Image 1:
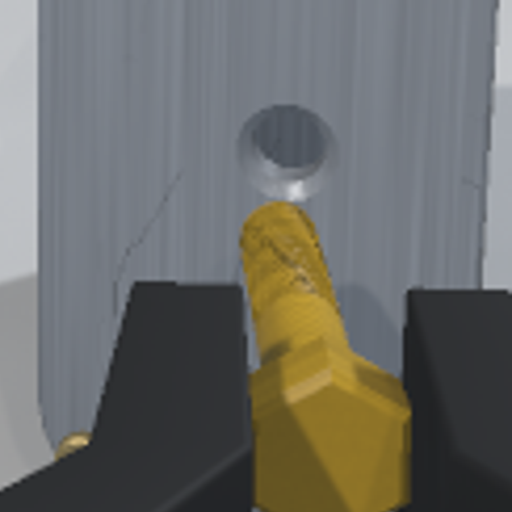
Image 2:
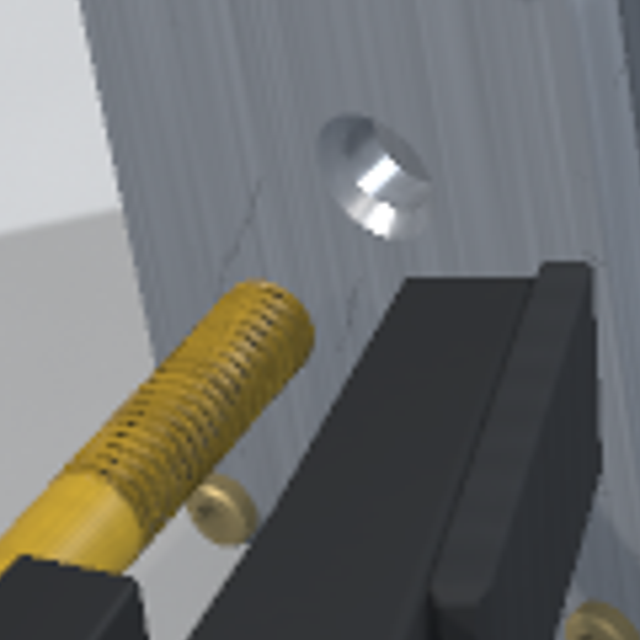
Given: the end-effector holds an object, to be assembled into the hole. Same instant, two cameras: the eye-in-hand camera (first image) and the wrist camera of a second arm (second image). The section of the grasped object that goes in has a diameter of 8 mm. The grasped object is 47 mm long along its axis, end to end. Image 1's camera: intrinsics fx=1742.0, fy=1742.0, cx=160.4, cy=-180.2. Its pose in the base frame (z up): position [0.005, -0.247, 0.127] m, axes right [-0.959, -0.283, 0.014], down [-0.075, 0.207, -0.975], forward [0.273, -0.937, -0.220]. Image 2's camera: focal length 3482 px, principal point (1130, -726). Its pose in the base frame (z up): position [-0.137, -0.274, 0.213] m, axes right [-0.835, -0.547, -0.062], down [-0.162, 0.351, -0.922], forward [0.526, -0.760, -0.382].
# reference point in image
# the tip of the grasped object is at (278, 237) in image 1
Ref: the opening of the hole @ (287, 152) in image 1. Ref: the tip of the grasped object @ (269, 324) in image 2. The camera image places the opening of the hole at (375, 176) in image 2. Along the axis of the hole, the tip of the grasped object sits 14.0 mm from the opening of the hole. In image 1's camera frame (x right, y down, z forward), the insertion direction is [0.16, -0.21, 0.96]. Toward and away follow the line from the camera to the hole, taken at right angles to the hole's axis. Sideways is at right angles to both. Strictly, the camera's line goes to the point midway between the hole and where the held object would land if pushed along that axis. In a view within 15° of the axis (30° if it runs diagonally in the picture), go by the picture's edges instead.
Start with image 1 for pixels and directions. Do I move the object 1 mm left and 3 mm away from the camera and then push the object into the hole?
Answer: Not yet. That move goes the wrong way. Tilt the object's rear end 9° left and 7° away from the camera, pivoting on its tip. Shift the object 1 mm left and 3 mm towards the camera. Then push it straight in.
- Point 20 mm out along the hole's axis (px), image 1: (268, 234)
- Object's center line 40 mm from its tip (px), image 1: (319, 420)
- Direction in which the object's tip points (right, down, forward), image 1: [-0.01, -0.12, 0.99]
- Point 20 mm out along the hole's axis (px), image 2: (204, 338)
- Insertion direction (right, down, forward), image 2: [0.44, -0.37, 0.82]
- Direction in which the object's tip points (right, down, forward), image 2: [0.28, -0.29, 0.91]
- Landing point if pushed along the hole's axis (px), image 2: (386, 211)
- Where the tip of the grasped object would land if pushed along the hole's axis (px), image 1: (290, 180)
